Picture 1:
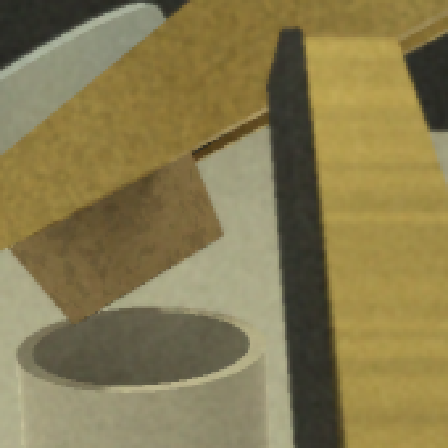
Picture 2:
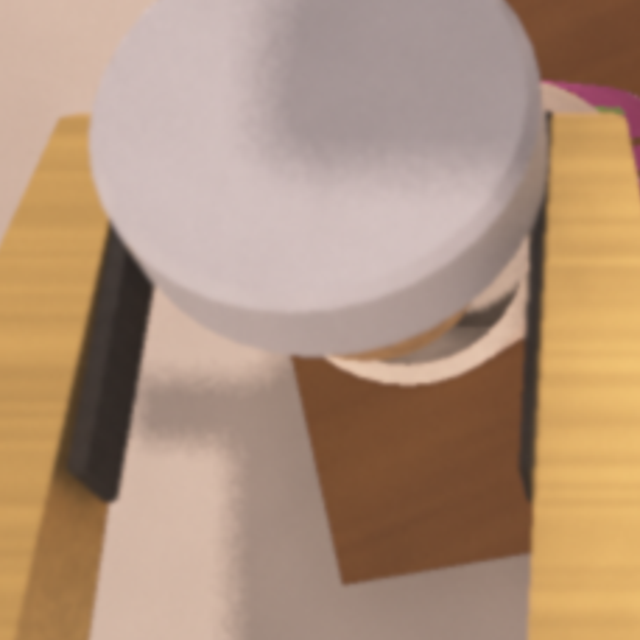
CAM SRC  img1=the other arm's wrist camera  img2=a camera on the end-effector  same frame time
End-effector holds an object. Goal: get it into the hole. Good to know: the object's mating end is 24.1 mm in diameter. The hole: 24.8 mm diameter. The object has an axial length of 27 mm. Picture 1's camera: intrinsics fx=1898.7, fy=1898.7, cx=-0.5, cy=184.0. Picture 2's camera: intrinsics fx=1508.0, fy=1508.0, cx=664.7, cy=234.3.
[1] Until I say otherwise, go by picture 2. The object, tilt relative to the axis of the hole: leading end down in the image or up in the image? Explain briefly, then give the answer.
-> Leading end at (375, 260)
20 mm back along its center line: (331, 146)
If it were straight, that would be at (290, 285)
The difference has a component of 123.2 px up in the image
At about 12.88 px/mm, that's 123.2 / 12.88 = 9.6 mm
Its rear end leans asin(9.6 / 20) = 29° that way, so its leading end points down in the image
Answer: Down
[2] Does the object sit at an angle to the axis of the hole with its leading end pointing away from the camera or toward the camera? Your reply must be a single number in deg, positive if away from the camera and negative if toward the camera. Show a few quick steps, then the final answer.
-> Leading end at (375, 260)
20 mm back along its center line: (331, 146)
If it were straight, that would be at (290, 285)
The difference has a component of 62.9 px toward the camera
At about 12.25 px/mm, that's 62.9 / 12.25 = 5.1 mm
Its rear end leans asin(5.1 / 20) = 15° that way, so its leading end points away from the camera
Answer: +15
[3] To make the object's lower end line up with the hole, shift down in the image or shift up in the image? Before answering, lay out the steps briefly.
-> Leading end at (375, 260), hole at (401, 237)
Gap along the axis ≈ 8.0 mm
Pushed straight in, it lands at (402, 251)
Its miss has a component of 14.5 px down in the image
Scale that way ≈ 10.49 px/mm
Offset = 14.5 / 10.49 = 1.4 mm
Answer: Up
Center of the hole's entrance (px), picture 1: (140, 346)
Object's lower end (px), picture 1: (148, 280)
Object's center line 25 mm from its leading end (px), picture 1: (34, 91)
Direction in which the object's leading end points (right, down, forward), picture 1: [0.51, 0.85, -0.09]
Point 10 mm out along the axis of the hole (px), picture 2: (366, 246)
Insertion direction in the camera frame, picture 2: [0.14, -0.08, 0.99]
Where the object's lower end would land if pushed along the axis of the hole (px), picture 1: (152, 347)
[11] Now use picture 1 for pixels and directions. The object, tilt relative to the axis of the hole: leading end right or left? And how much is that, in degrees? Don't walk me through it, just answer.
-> Right, 28 degrees
